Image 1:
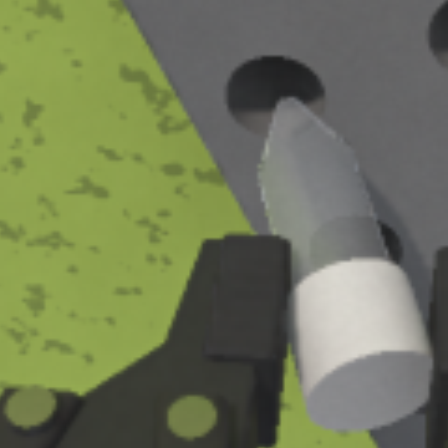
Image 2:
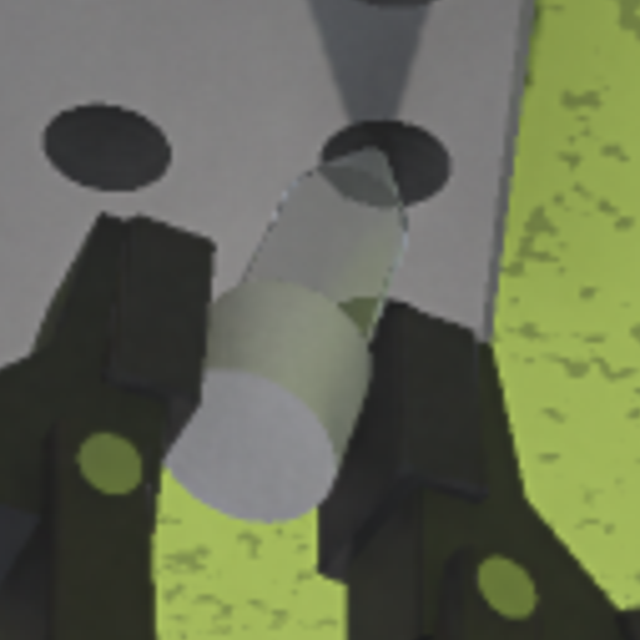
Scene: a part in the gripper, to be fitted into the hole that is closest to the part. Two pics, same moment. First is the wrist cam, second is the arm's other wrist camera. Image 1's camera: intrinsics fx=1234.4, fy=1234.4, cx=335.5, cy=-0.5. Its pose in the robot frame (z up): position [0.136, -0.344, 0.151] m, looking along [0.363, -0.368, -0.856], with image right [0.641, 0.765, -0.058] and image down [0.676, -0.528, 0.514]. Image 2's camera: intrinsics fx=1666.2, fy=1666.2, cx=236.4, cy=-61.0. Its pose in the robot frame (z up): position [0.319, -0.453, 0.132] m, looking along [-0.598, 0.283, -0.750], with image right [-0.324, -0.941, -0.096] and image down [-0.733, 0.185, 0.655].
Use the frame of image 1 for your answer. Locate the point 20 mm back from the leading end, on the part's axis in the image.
[323, 224]
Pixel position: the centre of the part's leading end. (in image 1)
[287, 105]
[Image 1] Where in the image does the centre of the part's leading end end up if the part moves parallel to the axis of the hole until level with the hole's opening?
[288, 102]
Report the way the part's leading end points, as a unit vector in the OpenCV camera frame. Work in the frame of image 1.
[-0.24, -0.64, 0.73]
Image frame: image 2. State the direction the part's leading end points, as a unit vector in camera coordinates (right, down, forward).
[0.30, -0.40, 0.86]
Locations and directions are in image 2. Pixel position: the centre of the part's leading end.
[372, 161]
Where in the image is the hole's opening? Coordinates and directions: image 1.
[275, 98]
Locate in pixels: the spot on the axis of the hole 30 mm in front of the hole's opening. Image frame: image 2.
[374, 428]
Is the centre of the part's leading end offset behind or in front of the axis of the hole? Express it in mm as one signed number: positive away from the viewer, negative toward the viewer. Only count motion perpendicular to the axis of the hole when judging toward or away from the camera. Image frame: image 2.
-1.2
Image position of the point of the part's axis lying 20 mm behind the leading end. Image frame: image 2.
[319, 277]
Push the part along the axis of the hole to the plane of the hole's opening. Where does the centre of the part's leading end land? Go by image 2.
[372, 155]
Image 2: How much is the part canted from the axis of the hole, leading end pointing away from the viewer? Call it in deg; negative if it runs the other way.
16
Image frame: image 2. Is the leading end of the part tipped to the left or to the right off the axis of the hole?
Right
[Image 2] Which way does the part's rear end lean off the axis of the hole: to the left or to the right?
Left
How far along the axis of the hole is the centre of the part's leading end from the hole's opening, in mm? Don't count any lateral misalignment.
0.7 mm
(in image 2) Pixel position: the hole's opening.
[384, 164]
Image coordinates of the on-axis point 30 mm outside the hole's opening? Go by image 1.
[248, 257]
